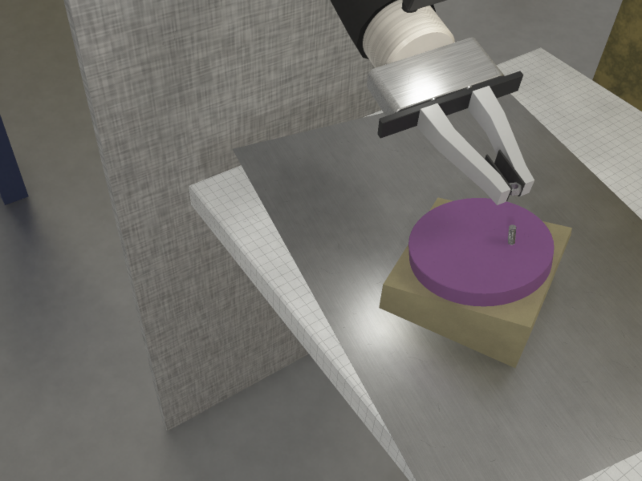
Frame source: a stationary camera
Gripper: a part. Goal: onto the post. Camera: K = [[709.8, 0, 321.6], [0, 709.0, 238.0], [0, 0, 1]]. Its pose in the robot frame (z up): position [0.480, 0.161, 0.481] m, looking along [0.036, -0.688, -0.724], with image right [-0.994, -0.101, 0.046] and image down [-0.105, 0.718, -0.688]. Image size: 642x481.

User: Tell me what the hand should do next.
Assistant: Move the part 1.2 mm right and 2.3 mm away from the camera. Then push it straight on.
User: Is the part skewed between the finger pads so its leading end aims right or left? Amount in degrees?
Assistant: Can't tell exactly from this view: somewhere between 12.0 degrees left and 27.0 degrees right. I'd look again from closer, or from another side.
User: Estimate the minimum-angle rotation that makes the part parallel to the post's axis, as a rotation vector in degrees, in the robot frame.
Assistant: [0, 0, 0]
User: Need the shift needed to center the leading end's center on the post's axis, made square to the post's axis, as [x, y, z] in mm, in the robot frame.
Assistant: [-1.5, -2.1, 0.1]
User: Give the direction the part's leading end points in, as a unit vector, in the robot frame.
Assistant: [-0.17, 0.07, -0.98]
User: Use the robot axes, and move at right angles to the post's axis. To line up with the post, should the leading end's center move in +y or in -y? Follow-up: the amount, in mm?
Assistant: -y, 2.1 mm
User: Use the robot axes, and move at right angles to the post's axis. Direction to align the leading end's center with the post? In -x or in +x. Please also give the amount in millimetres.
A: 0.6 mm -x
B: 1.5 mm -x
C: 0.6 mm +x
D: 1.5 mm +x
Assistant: B
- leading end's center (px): [513, 191]
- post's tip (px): [512, 226]
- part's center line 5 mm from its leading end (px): [514, 186]
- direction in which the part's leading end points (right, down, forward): [0.12, 0.74, 0.66]
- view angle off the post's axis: 49.2 degrees
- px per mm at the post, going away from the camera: 0.8
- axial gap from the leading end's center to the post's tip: 37.8 mm
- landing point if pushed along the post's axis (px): [510, 228]
